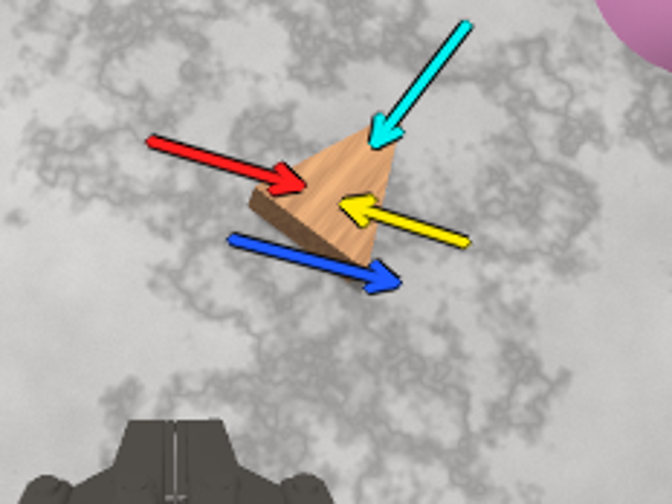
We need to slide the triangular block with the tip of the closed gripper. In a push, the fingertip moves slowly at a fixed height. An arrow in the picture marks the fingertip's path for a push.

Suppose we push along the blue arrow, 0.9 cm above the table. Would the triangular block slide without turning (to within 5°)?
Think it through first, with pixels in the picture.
The push goes from [233, 239] to [394, 282].
In the picture, it goes mostly right.
The center of mass is at [333, 197].
The push's line passes below the center of mass.
Pushing right, below the center of mass, turns it counterclockwise.
Answer: No
